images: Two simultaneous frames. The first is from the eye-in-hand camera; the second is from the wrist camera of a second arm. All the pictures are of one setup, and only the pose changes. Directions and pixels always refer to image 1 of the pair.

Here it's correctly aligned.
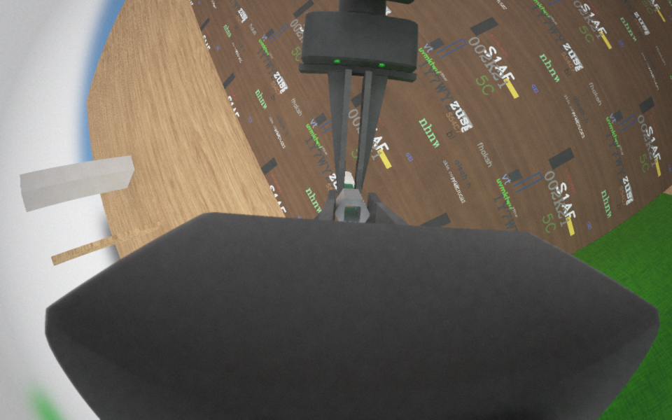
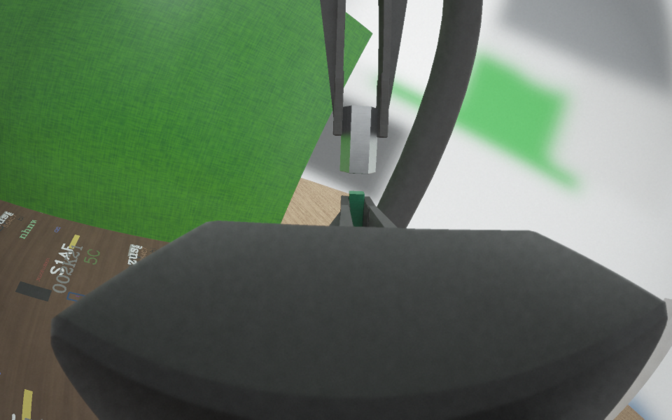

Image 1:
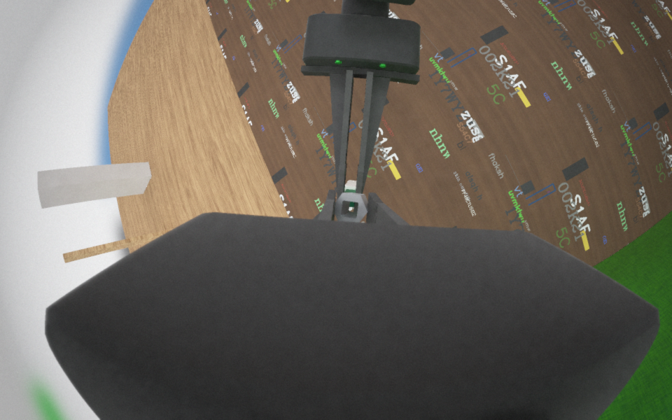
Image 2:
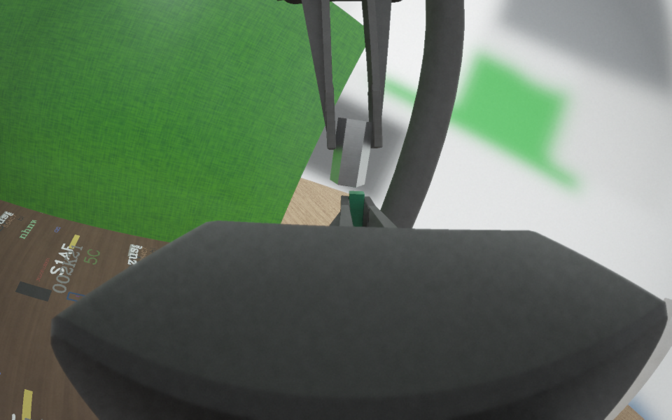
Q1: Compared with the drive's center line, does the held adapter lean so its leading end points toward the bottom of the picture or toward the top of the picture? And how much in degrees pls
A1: 5° down
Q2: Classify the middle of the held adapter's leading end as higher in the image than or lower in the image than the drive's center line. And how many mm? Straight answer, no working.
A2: 2.9 mm lower
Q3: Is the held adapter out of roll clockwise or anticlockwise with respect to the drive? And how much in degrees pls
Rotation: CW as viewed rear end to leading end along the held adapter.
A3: 1° clockwise
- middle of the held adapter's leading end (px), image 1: (356, 205)
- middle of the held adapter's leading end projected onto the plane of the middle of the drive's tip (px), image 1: (356, 204)
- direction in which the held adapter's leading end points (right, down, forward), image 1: [0.16, -0.07, 0.98]
